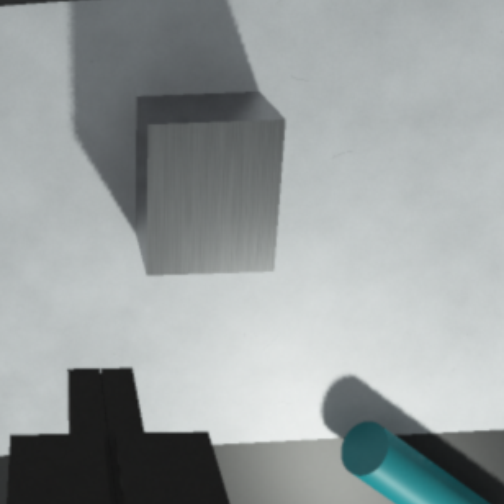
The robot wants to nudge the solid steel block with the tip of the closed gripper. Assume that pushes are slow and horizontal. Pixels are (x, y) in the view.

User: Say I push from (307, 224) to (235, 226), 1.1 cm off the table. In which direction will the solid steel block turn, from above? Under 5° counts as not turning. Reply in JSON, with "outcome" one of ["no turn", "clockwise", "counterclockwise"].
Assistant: {"outcome": "clockwise"}
